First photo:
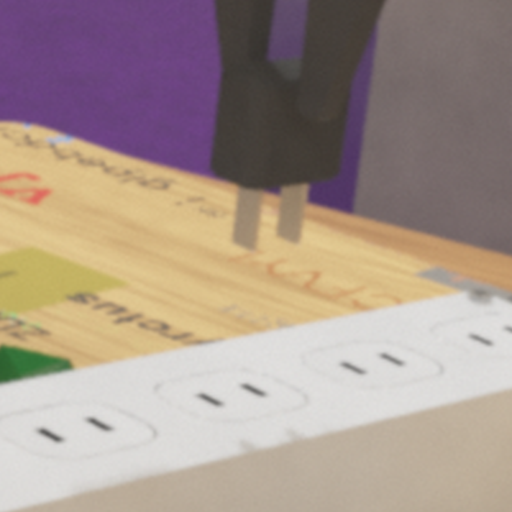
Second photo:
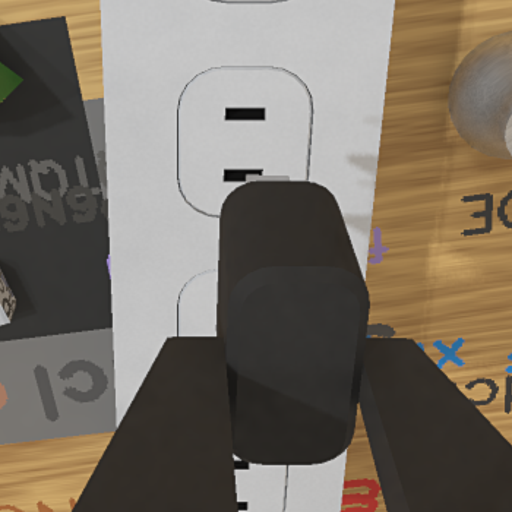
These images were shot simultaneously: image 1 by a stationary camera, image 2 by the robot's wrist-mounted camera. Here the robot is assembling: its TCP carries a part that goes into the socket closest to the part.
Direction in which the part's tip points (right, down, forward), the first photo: [-0.16, 0.93, 0.32]
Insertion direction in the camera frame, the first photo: [-0.16, 0.93, 0.32]
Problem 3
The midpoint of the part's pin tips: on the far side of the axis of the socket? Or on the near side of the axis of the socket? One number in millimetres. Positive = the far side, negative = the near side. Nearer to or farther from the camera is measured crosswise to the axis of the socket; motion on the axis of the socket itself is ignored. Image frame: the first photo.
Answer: 2.1
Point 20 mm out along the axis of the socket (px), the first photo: [243, 307]
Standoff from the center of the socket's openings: 33.9 mm
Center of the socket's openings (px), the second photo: [244, 145]
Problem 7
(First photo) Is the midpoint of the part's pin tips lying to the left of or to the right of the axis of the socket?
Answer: Right
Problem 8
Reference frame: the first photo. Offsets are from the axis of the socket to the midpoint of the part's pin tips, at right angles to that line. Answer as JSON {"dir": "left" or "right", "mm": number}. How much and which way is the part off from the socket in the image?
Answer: {"dir": "right", "mm": 3.1}
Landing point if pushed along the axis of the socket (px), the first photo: [246, 393]
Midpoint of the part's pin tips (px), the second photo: [265, 215]
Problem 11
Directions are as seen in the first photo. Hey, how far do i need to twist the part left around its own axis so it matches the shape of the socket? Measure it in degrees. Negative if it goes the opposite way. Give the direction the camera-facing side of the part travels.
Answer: -0.6
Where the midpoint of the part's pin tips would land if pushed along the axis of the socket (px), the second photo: [248, 127]
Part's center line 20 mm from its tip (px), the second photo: [278, 289]
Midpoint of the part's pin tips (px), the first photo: [265, 244]
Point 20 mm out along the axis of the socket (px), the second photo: [252, 194]
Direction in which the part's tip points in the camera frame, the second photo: [-0.01, -0.43, 0.90]
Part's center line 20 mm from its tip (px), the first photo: [277, 153]
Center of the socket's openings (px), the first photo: [232, 394]
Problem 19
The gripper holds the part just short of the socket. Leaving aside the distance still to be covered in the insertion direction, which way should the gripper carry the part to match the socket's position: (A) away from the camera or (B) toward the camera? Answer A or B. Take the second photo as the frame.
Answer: A
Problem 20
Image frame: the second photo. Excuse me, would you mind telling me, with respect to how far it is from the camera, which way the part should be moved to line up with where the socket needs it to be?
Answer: Farther from the camera
